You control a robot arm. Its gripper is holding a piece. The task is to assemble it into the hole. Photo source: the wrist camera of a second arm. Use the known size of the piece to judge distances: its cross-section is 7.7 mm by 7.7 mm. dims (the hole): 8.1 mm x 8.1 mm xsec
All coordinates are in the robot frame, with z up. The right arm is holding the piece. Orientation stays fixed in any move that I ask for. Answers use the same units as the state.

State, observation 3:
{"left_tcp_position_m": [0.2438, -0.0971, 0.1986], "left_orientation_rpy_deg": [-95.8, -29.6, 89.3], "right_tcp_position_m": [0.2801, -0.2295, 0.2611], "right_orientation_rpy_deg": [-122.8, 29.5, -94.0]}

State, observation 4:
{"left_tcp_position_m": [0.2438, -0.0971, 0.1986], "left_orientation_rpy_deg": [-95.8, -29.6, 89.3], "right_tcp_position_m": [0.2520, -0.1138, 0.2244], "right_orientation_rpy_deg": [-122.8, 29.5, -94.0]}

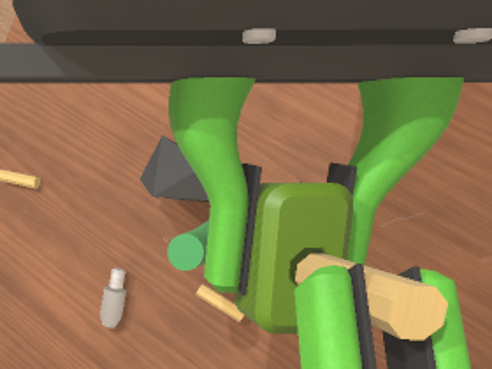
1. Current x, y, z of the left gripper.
[0.2438, -0.0971, 0.1986]
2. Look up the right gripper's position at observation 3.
[0.2801, -0.2295, 0.2611]
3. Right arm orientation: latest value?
[-122.8, 29.5, -94.0]
